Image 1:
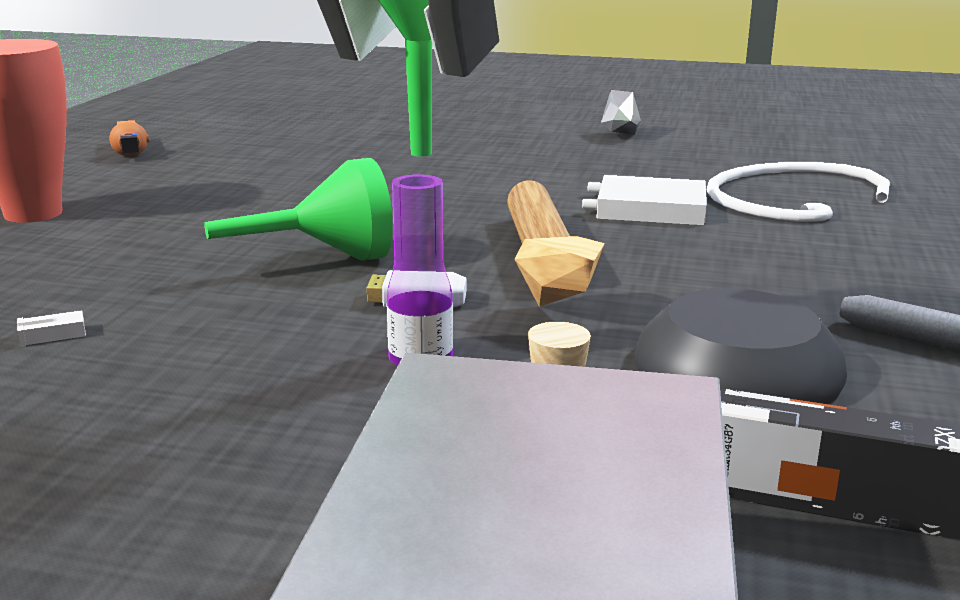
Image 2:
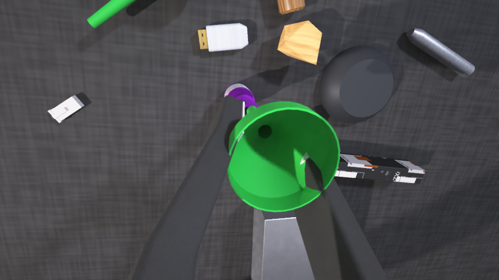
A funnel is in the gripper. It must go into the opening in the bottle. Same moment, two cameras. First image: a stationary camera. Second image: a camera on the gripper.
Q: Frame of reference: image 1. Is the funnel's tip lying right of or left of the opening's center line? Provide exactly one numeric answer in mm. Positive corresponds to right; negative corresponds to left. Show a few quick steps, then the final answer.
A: Tip at (421, 153), opening at (417, 181)
Gap along the axis ≈ 9.0 mm
Pushed straight in, it lands at (421, 177)
Its miss has a component of 4.6 px right
Scale that way ≈ 2.73 px/mm
Offset = 4.6 / 2.73 = 1.7 mm
So: 1.7

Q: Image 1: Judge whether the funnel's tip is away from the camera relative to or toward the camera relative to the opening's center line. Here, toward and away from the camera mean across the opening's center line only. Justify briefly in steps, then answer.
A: Image 1: tip at (421, 153), opening at (417, 181)
Image 2: tip at (252, 111), opening at (249, 115)
Let g be the gap along the axis, d the offset away from image 1's camera, and s the offset to the right in image 1
s ≈ 1.7 mm
In image 1 it looks 10.1 mm out along the axis: 0.96 g + 0.28 d = 10.1
In image 2 it looks -1.4 mm out along the axis: 0.31 g - 0.9 d + 0.31 s = -1.4
Solving: g = 9.0 mm, d = 5.2 mm
So: Away

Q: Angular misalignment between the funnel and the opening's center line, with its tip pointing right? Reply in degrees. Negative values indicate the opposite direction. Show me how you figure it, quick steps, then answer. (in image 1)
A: Tip at (421, 153)
50 mm back along its center line: (417, 13)
If it were straight, that would be at (418, 12)
The difference has a component of 1.1 px left
At about 2.89 px/mm, that's 1.1 / 2.89 = 0.4 mm
Its rear end leans asin(0.4 / 50) = 0° that way
So: 0
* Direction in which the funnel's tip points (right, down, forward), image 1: [0.00, 0.91, 0.41]
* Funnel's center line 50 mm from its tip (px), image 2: (268, 137)
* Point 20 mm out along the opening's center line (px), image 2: (254, 123)
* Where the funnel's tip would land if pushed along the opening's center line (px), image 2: (249, 108)
